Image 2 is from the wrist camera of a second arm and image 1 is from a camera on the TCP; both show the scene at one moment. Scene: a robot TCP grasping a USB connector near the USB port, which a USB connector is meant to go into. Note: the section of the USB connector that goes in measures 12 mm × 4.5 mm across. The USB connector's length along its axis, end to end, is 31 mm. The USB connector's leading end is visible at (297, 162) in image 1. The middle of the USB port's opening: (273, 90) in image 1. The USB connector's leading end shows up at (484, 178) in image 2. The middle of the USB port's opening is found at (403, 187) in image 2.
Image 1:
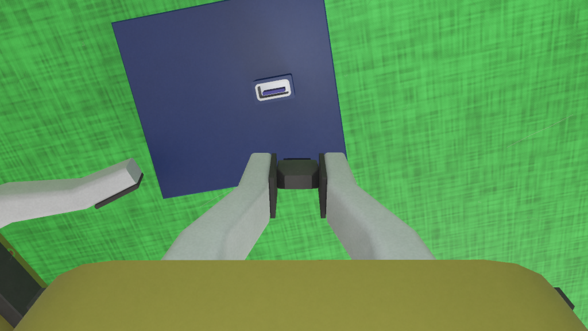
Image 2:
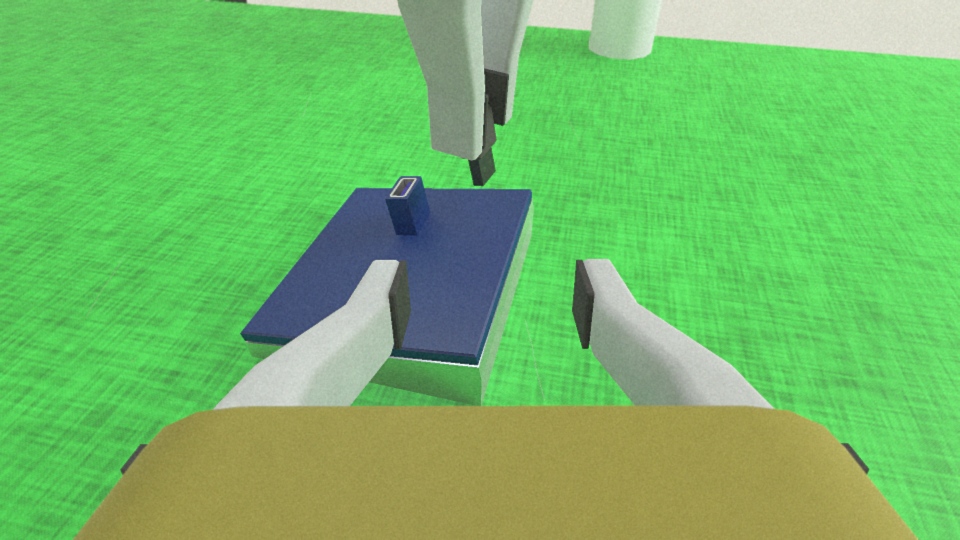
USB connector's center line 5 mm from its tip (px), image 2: (482, 166)
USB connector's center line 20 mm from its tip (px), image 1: (297, 174)

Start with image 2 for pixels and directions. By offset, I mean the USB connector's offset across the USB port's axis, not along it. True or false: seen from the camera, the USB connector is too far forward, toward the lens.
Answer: True

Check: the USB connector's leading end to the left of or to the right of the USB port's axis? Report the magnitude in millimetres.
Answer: 31.8 mm right

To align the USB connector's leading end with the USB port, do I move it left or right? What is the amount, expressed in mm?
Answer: 31.8 mm left
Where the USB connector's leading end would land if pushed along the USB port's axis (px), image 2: (485, 181)

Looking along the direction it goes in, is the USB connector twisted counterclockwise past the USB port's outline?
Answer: No.
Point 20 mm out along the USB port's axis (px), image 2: (390, 140)
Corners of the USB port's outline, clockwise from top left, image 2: (403, 179), (414, 179), (403, 195), (391, 195)
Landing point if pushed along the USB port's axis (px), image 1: (297, 162)
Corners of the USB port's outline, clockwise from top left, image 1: (257, 86), (286, 81), (288, 93), (259, 98)
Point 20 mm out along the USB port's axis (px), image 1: (269, 94)

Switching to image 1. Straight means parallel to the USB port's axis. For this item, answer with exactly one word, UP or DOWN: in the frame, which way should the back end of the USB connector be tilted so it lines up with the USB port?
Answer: DOWN

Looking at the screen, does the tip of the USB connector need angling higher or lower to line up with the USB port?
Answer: Higher
